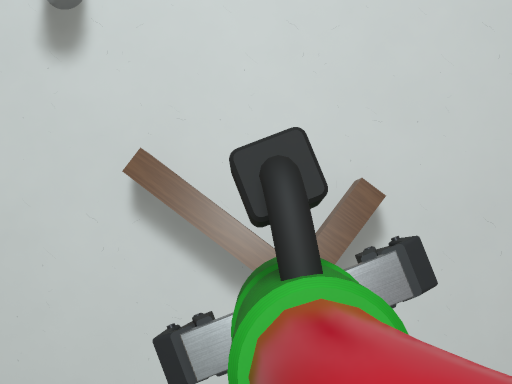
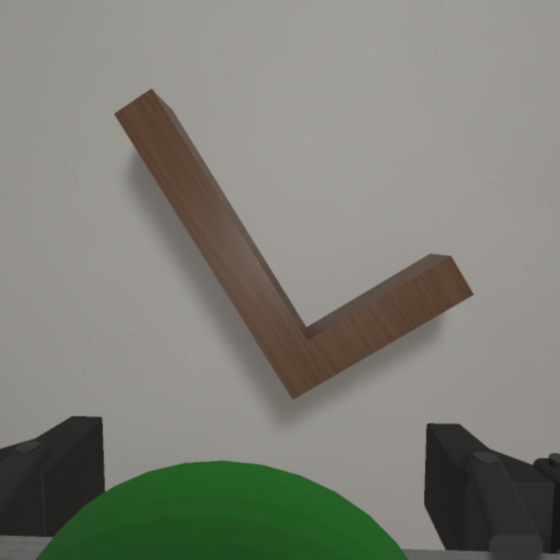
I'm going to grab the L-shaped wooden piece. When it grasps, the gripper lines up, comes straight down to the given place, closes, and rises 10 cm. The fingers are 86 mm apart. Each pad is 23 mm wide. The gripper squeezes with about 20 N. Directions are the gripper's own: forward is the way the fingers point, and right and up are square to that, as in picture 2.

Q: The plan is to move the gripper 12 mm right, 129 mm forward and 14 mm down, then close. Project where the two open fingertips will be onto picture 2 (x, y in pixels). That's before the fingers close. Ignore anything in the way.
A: (227, 369) and (380, 372)

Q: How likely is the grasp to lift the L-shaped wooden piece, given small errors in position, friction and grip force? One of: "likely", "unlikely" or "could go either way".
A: unlikely
